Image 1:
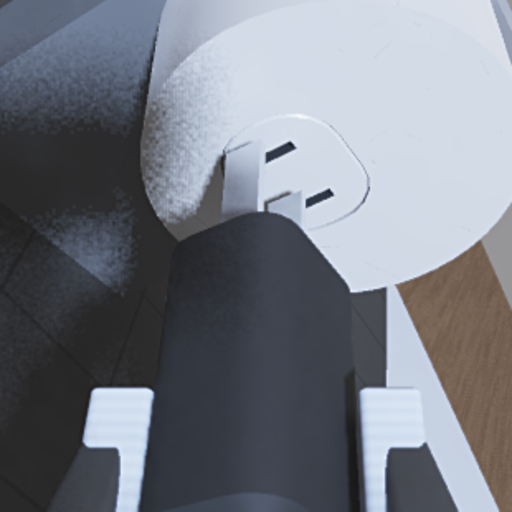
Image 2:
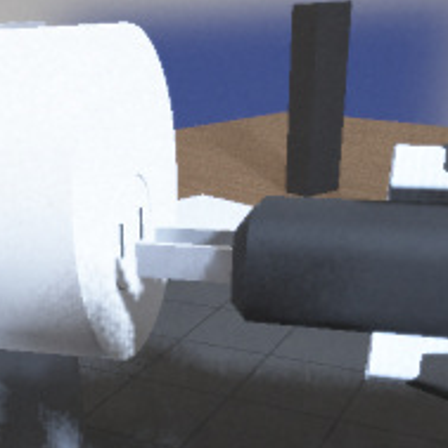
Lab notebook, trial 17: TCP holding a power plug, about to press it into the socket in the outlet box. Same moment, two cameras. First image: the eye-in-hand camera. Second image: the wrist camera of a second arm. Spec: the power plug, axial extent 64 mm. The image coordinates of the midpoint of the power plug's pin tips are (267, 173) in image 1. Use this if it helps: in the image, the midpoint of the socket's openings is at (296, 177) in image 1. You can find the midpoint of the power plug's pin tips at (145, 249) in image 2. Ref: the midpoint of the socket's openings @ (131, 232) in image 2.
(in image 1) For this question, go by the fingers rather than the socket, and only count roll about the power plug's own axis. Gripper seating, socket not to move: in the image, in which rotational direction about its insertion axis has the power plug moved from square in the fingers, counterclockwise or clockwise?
Counterclockwise
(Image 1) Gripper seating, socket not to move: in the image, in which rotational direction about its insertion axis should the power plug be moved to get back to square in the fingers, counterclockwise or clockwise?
Clockwise
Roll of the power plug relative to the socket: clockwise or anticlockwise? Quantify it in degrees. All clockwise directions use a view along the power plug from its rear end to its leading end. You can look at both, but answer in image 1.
2° clockwise
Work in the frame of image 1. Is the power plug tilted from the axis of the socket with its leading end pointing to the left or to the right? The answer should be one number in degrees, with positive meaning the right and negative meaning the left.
1
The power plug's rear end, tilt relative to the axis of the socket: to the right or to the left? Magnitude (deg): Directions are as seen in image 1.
1° left
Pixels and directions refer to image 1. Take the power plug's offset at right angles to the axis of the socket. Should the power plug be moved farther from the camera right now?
Yes
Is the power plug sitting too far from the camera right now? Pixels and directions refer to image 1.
No
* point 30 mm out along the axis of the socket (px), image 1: (301, 317)
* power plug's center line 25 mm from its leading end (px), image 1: (263, 296)
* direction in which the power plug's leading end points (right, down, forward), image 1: [0.00, -0.77, 0.64]
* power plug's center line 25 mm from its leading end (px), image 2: (275, 258)
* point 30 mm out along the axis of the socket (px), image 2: (281, 237)
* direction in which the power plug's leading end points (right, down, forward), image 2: [-0.95, -0.12, 0.29]
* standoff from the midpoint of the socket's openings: 5 mm
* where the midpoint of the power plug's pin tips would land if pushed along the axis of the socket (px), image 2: (121, 248)
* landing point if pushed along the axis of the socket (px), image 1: (267, 153)
